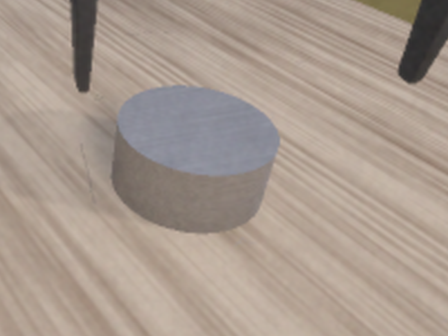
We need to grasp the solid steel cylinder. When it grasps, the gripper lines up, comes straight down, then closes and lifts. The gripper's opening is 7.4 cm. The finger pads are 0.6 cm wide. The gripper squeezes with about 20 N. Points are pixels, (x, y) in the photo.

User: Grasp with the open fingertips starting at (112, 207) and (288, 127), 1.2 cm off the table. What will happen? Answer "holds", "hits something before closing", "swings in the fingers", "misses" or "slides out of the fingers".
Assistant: holds
